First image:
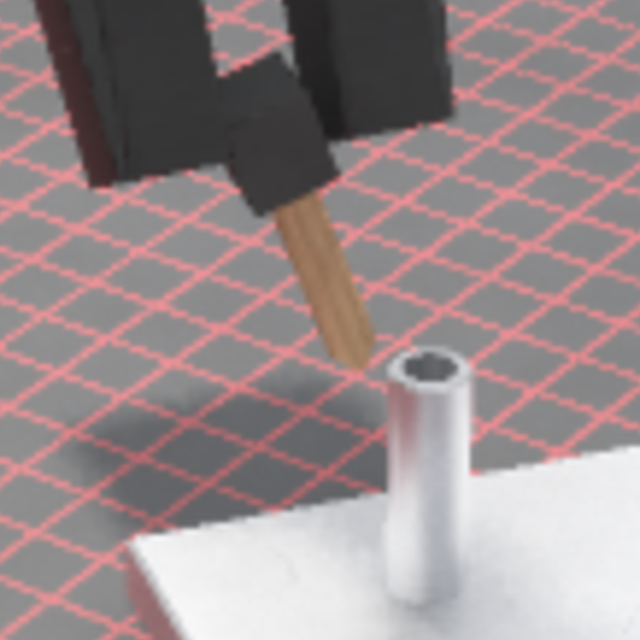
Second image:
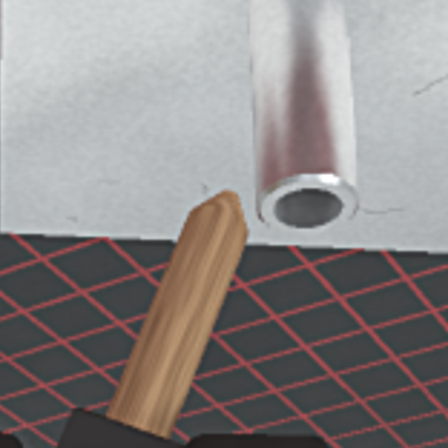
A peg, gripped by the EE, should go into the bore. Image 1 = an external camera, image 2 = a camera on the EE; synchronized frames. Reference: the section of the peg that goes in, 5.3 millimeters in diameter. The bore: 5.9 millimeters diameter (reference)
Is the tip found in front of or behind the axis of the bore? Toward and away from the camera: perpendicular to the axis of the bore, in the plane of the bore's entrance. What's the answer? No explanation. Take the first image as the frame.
in front
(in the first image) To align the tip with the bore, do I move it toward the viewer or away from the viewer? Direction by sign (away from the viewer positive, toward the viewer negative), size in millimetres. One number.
1
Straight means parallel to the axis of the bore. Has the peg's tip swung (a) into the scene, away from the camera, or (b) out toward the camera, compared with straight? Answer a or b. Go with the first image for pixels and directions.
a
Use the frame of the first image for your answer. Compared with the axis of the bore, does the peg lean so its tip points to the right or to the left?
right
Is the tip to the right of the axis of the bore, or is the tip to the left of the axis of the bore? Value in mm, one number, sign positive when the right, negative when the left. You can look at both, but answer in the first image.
-7
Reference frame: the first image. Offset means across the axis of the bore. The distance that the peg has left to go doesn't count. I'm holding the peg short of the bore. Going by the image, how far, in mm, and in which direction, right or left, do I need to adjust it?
7 mm, right
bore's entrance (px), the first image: x=430, y=367
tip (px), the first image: x=361, y=366
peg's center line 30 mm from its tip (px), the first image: x=270, y=142
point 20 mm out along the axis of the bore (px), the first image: x=432, y=198
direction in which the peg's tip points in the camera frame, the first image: [0.29, 0.72, 0.63]
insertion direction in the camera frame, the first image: [-0.01, 0.84, 0.54]
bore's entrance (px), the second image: x=307, y=208
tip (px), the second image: x=230, y=195
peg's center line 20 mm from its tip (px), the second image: x=150, y=393
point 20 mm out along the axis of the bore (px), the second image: x=319, y=416
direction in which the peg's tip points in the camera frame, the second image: [0.34, -0.85, 0.39]
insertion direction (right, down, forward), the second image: [0.01, -0.91, 0.42]
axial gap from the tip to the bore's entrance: 0 mm
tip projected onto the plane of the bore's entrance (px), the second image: x=229, y=191
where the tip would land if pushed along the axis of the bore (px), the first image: x=361, y=370
